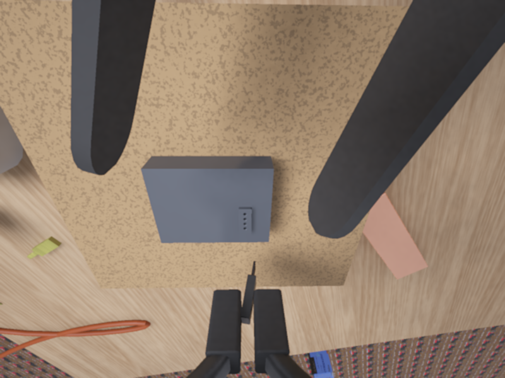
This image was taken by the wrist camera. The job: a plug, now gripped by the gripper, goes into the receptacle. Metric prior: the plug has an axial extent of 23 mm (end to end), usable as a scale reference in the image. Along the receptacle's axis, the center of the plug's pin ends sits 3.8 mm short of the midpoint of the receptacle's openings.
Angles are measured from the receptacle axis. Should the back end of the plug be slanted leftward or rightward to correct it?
It should be slanted rightward.
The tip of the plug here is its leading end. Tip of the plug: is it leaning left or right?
Right.
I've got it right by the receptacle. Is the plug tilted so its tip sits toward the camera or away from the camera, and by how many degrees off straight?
Tip toward the camera, 16.9°
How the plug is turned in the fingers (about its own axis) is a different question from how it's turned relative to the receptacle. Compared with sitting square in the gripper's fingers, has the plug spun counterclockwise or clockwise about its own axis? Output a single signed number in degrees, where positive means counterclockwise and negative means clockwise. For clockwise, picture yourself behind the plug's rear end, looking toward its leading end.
+1.6
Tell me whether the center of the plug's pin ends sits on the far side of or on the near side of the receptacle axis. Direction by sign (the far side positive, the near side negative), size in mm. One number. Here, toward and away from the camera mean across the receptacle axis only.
+22.1
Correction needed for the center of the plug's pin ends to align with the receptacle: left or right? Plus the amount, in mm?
left, 3.8 mm
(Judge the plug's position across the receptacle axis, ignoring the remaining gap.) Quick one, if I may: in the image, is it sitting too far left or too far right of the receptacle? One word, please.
right
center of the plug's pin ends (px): (254, 264)
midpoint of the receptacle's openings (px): (245, 221)
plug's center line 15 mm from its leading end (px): (248, 300)
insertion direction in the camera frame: [-0.02, -0.53, 0.85]
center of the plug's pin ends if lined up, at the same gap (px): (245, 227)
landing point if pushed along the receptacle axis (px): (254, 258)
